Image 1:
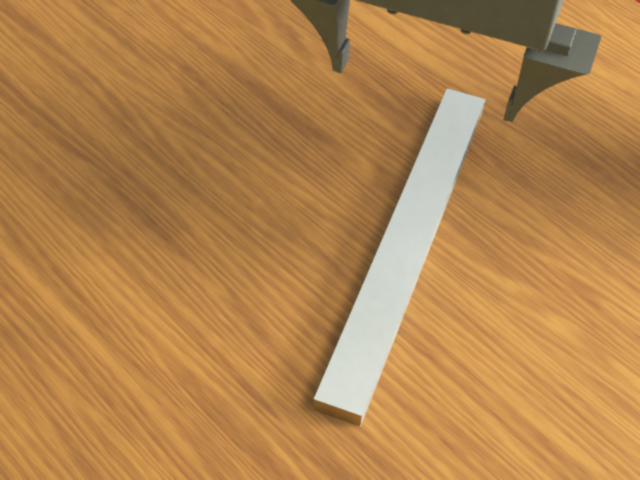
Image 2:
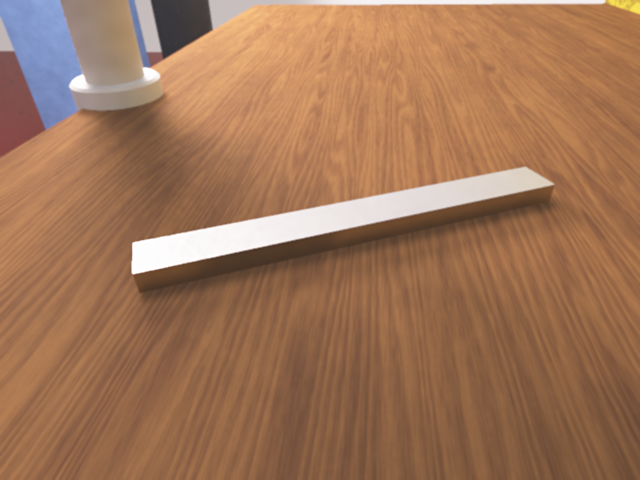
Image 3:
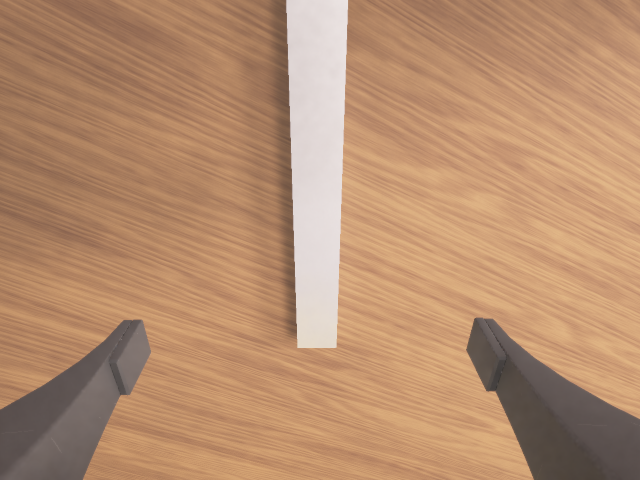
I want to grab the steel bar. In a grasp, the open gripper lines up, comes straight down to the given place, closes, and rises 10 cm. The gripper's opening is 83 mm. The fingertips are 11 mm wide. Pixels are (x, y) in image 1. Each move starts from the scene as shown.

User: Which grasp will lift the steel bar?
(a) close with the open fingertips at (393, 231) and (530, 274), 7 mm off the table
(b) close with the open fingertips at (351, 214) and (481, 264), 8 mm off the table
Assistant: (b)

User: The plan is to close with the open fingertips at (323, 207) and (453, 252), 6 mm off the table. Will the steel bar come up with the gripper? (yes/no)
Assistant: yes

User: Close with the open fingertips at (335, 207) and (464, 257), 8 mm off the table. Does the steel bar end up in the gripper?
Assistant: Yes

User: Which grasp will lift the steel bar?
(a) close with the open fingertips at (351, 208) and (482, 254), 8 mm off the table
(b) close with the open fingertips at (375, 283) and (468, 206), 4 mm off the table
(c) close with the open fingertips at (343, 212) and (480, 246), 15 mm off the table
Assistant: (a)

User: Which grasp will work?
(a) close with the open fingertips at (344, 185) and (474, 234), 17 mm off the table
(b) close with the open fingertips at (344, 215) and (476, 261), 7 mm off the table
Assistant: (b)

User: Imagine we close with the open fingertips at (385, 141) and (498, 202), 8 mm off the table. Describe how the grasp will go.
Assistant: It swings in the fingers, since they grip too far from its center of mass.

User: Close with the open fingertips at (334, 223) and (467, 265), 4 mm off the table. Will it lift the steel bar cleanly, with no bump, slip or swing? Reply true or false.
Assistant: true
